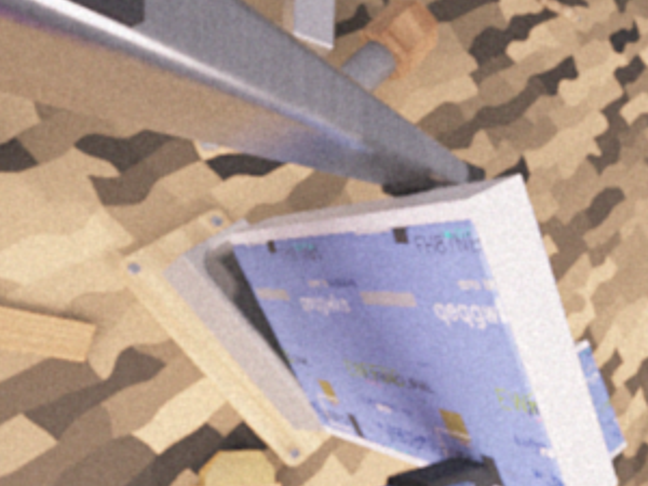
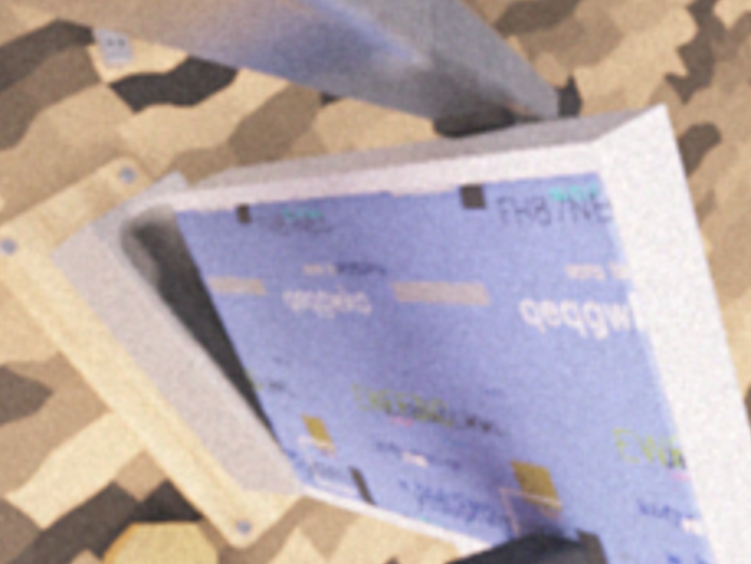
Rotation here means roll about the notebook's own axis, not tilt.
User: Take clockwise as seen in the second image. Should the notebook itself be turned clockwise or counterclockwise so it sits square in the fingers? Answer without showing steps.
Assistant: clockwise

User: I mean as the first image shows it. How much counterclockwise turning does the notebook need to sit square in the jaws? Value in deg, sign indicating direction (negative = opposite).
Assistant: -27.7
